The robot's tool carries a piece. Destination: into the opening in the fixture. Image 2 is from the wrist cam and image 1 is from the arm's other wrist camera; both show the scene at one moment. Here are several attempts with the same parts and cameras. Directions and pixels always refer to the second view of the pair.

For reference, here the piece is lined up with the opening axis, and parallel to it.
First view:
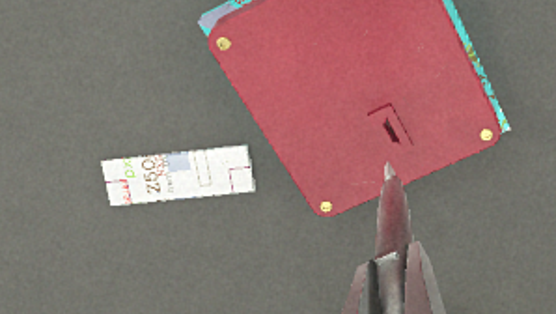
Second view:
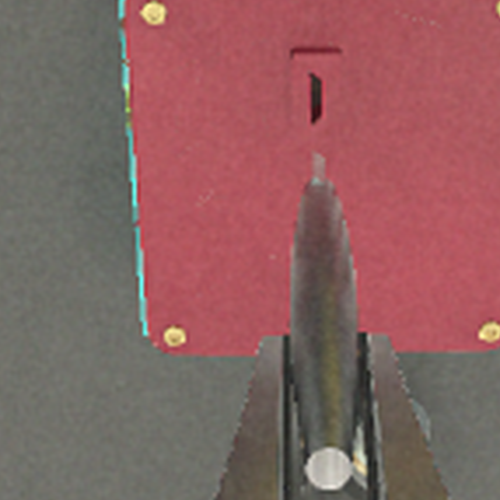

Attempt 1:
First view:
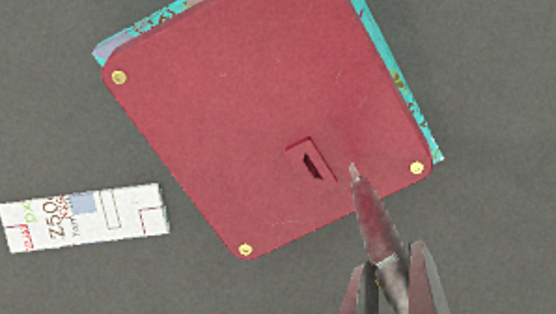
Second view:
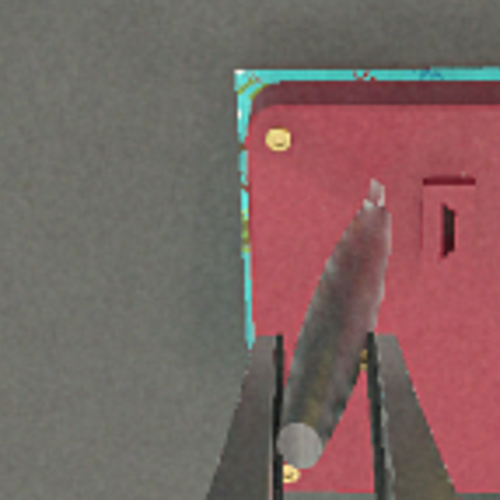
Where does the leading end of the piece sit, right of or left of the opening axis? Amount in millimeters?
Left, 11.1 mm
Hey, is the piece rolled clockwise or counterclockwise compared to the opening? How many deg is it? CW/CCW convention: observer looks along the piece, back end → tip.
0 deg
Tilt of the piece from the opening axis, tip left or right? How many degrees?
Right, 7 deg
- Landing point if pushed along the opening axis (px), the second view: (378, 196)
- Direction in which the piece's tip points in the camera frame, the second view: [0.17, -0.38, 0.91]
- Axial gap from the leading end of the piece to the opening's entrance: 3.4 mm

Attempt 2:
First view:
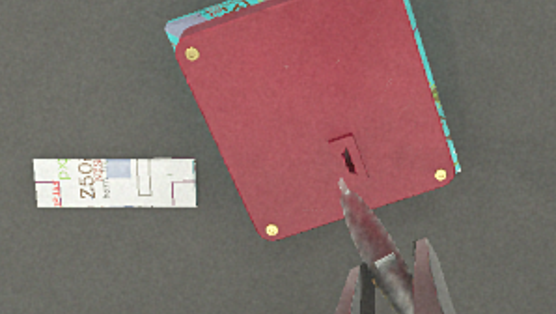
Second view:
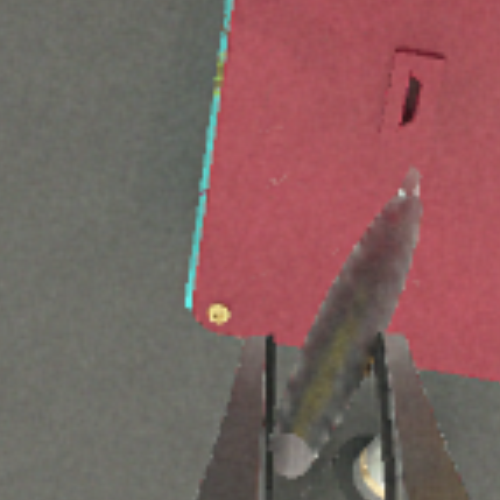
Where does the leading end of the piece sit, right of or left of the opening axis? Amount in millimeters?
Right, 1.0 mm
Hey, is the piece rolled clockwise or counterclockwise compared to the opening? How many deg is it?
Counterclockwise, 4 deg
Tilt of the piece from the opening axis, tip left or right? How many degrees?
Right, 11 deg
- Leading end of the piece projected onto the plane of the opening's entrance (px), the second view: (416, 123)
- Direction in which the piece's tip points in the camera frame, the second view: [0.26, -0.43, 0.87]
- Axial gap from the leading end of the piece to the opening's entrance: 25.7 mm

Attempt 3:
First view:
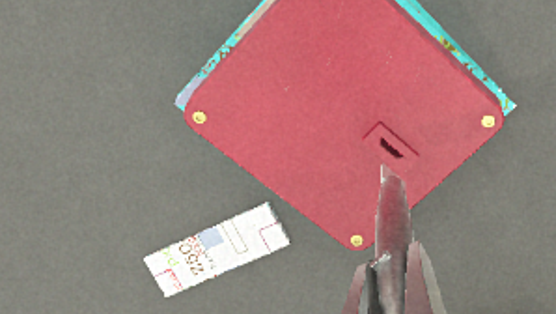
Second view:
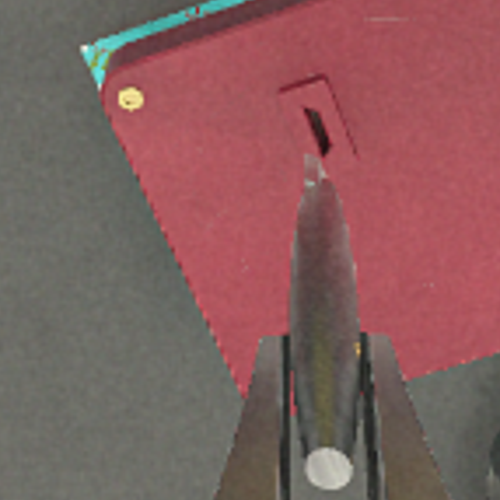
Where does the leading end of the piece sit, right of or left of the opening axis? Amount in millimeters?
Left, 0.1 mm
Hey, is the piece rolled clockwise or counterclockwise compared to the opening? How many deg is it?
0 deg
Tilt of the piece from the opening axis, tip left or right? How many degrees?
0 deg
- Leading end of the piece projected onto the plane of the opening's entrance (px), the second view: (318, 131)
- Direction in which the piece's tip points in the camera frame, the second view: [-0.01, -0.48, 0.87]
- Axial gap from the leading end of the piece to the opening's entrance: 16.0 mm
